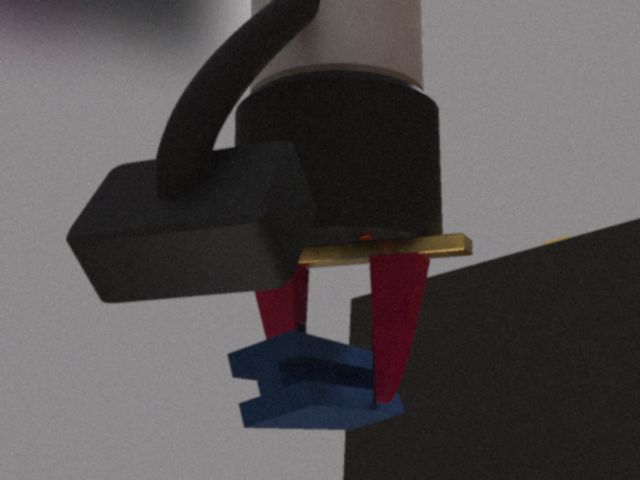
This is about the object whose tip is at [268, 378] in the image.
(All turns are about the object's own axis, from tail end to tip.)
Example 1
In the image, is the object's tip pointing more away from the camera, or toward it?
toward
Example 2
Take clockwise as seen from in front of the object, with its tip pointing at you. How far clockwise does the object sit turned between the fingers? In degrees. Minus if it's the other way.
-16
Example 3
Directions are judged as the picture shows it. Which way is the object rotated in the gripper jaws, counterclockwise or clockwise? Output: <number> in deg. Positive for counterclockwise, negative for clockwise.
16
